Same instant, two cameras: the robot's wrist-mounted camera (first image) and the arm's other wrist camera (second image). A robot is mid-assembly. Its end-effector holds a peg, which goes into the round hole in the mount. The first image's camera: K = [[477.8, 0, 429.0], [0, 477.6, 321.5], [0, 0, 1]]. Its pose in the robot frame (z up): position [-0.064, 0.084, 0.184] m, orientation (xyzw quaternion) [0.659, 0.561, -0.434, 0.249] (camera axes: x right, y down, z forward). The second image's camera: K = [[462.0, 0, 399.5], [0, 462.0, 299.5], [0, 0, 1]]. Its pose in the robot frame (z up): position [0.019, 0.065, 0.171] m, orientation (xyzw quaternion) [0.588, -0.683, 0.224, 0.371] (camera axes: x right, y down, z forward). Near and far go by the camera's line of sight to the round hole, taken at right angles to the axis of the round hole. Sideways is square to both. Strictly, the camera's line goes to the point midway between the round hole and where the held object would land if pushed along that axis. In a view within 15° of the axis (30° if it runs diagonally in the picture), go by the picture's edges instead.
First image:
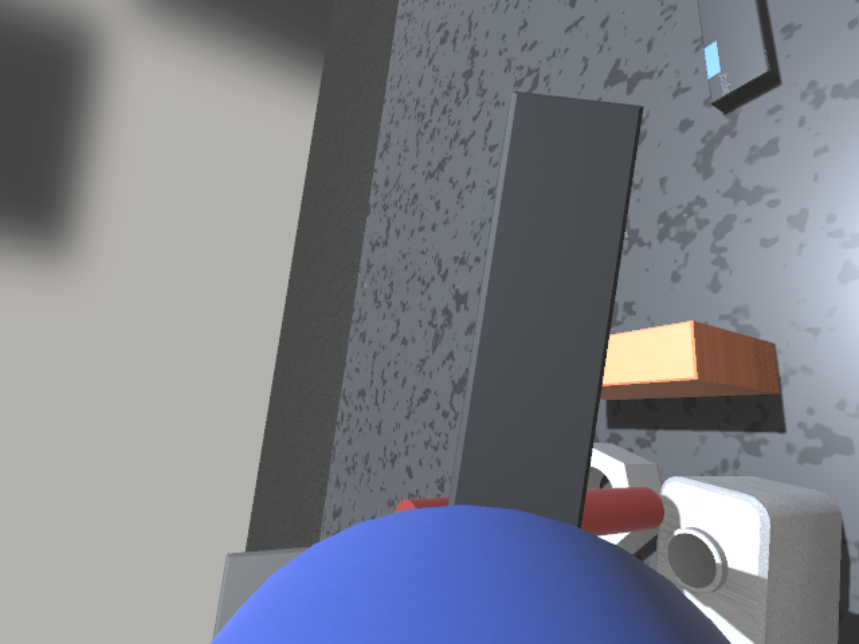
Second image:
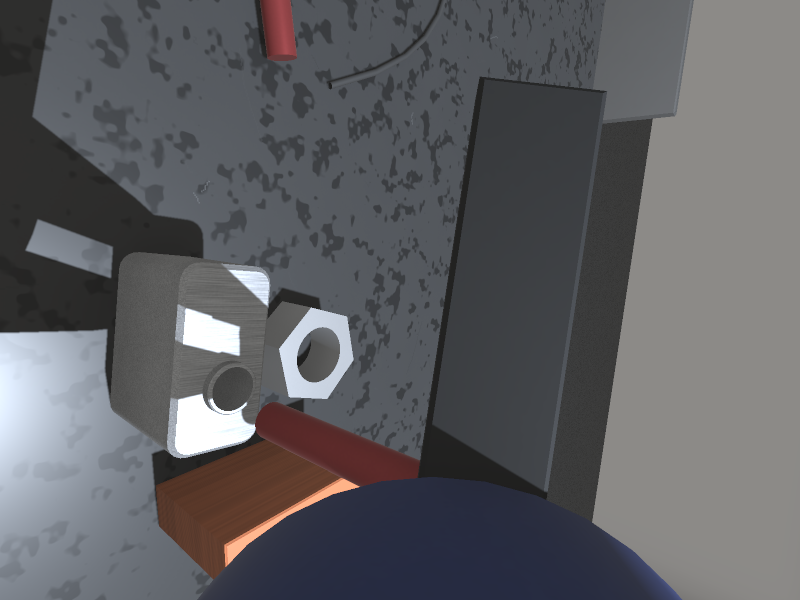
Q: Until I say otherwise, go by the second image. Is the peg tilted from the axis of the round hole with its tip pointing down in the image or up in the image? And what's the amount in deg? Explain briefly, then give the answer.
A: Tip at [271, 420]
50 mm back along its center line: [389, 474]
If it were straight, that would be at [389, 478]
The difference has a component of 3.9 px up in the image
At about 4.21 px/mm, that's 3.9 / 4.21 = 0.9 mm
Its tail end leans asin(0.9 / 50) = 1° that way, so its tip points down in the image
=> 1 deg down
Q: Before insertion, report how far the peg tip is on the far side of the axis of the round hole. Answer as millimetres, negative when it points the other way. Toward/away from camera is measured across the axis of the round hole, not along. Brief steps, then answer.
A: The second image: tip at [271, 420], round hole at [233, 389]
The first image: tip at [645, 507], round hole at [690, 560]
Let g be the gap along the axis, d the offset away from the second image's camera, and s the offset downward in the second image
s ≈ 3.4 mm
In the second image it looks 15.0 mm out along the axis: 0.58 g + 0.81 d - 0.02 s = 15.0
In the first image it looks -14.9 mm across the axis (down is positive): -0.85 d - 0.53 s = -14.9
Solving: g = 4.5 mm, d = 15.4 mm
=> 15.4
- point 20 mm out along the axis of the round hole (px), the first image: [645, 567]
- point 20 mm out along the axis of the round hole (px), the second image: [272, 407]
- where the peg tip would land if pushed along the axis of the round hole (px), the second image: [263, 416]
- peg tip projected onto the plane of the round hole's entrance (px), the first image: [654, 507]
